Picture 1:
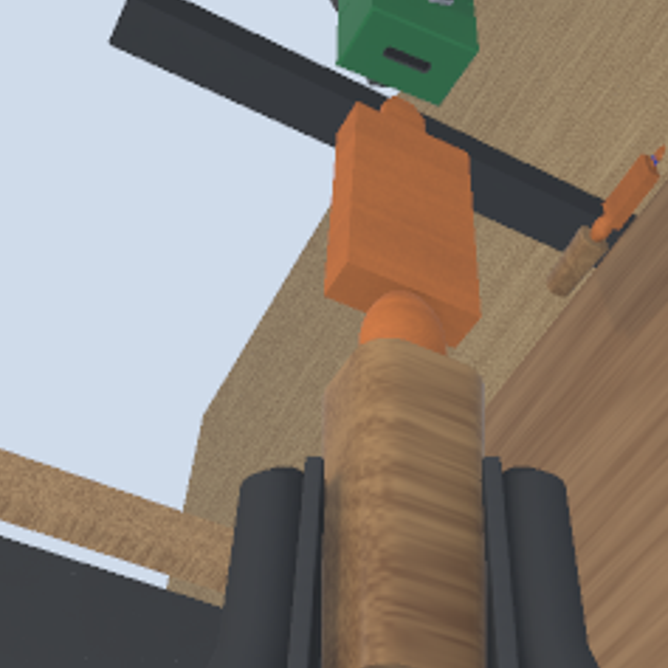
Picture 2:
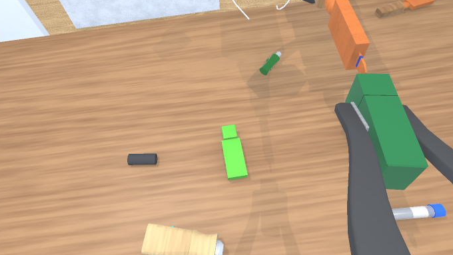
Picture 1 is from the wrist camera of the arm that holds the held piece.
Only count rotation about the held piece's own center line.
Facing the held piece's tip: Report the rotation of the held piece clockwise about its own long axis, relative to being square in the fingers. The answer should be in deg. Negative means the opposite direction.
-29.1
